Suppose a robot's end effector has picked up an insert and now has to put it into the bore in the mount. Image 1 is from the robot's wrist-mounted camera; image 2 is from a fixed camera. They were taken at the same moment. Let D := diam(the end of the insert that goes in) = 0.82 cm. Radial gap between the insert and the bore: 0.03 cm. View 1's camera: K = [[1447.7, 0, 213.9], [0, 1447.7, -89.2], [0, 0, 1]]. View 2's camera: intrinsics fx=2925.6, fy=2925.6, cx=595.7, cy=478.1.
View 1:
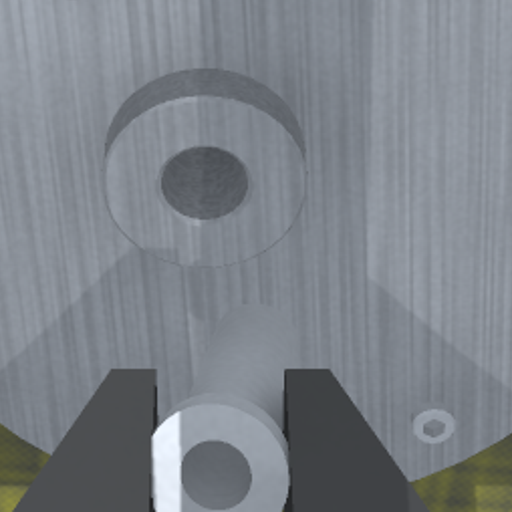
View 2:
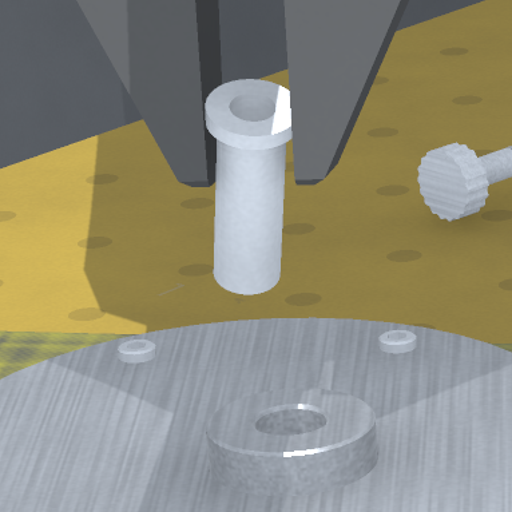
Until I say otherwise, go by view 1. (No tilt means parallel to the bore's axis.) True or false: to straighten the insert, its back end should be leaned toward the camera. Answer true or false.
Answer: false
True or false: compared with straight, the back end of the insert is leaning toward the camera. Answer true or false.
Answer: true
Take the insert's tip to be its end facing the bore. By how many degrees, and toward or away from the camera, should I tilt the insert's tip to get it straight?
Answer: 19.5 degrees, toward the camera.
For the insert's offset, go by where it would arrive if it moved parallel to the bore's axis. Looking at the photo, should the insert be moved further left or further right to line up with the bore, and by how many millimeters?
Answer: Further left, 4.8 mm
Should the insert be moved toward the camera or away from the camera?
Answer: toward the camera
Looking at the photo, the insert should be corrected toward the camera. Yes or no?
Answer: Yes
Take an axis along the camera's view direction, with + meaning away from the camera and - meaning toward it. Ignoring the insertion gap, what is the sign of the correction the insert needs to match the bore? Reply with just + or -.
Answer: -
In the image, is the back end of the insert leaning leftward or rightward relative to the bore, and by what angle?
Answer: Leftward, 8.3°
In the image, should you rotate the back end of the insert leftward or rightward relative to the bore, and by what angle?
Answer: Rightward, 8.3°
